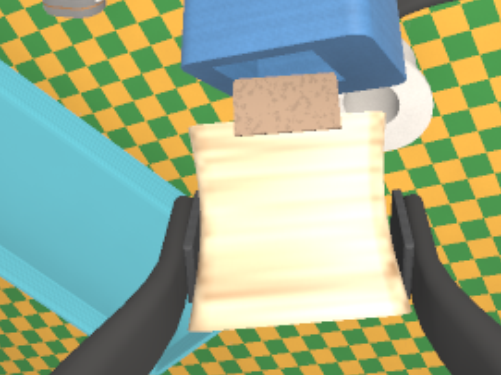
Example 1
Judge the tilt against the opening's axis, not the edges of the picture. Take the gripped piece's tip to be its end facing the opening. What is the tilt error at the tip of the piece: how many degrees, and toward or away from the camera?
4° toward the camera
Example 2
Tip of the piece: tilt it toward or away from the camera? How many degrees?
Away, 4°
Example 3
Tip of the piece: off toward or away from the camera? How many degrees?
Toward, 4°
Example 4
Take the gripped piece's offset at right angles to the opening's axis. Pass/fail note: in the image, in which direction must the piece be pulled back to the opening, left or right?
Left
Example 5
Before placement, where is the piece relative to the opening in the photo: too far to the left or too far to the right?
It's too far to the right.
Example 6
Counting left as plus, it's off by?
-0.6 mm
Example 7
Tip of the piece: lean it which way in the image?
Right
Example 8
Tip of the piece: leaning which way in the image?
Left
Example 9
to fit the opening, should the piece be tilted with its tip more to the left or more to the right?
right
